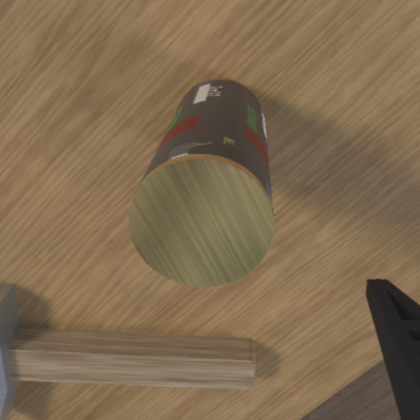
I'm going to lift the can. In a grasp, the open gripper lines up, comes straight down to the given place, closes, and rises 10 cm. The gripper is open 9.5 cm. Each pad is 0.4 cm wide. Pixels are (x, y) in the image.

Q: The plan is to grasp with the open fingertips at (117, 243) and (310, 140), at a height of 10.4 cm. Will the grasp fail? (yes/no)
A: no
